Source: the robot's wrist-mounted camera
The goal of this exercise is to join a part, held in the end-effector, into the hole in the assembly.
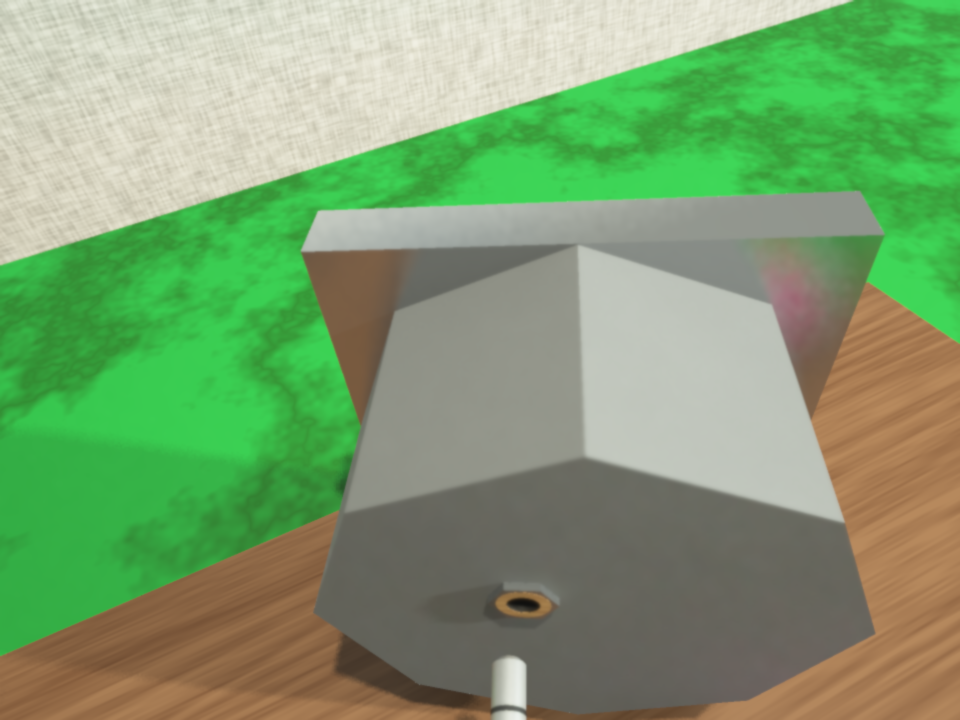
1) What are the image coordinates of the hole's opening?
(523, 605)
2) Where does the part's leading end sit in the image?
(509, 660)
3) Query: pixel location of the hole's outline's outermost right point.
(540, 606)
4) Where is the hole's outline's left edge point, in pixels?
(506, 603)
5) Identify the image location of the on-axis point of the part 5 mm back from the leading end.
(508, 688)
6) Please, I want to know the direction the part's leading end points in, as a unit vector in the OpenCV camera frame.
[0.05, -0.69, 0.72]
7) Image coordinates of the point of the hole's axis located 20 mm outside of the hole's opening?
(519, 714)
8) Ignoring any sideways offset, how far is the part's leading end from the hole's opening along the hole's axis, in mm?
10 mm
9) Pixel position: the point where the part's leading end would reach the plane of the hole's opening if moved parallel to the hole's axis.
(511, 608)
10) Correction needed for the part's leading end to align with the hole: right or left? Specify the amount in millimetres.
Right, 2 mm
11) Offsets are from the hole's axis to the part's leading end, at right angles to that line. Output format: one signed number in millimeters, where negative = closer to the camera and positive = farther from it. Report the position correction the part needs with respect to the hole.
-2
